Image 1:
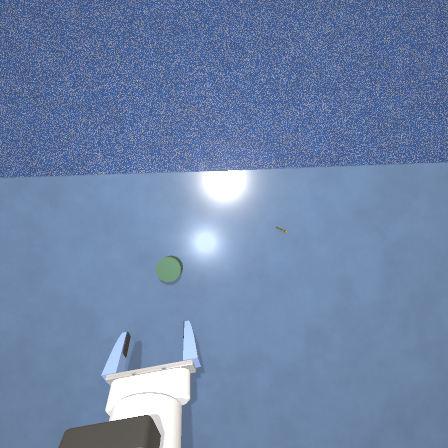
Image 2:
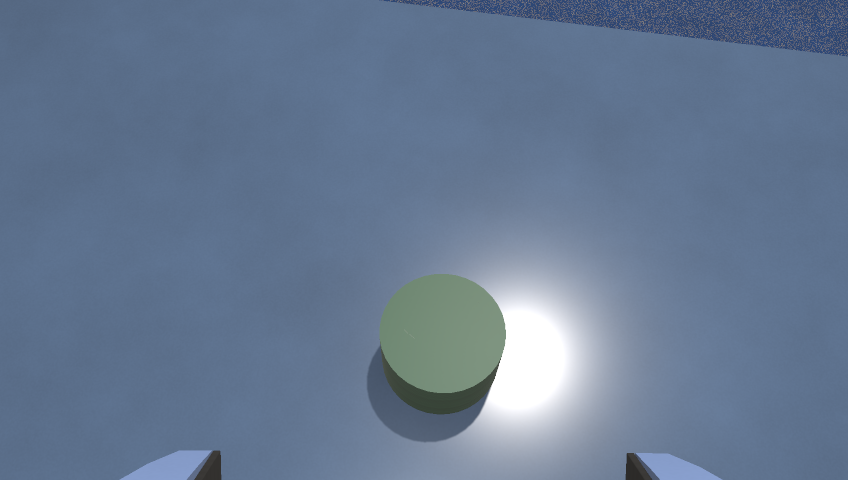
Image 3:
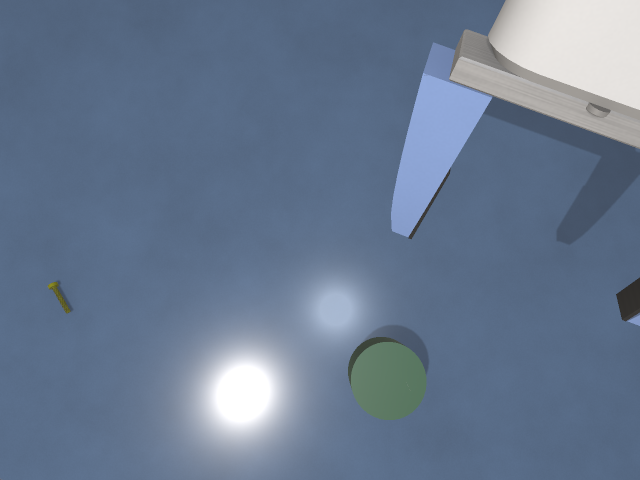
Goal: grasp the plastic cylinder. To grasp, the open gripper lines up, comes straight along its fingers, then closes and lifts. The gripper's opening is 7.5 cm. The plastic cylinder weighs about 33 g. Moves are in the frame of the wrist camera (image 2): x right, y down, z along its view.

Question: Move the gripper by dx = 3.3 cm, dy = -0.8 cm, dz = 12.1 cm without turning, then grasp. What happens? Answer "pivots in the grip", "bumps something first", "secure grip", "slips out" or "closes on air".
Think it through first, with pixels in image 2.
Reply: Open fingertips: [411, 344] and [628, 346]
Their height above the table: 1.6 cm
Way in: a finger hits the plastic cylinder at [410, 373].
Answer: bumps something first

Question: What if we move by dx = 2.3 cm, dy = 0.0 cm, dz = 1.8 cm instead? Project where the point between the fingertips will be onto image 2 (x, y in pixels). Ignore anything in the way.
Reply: [533, 452]

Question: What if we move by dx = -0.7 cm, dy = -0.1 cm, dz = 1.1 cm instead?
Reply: [388, 459]

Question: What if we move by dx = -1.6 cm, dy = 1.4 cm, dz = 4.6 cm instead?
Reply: [358, 478]
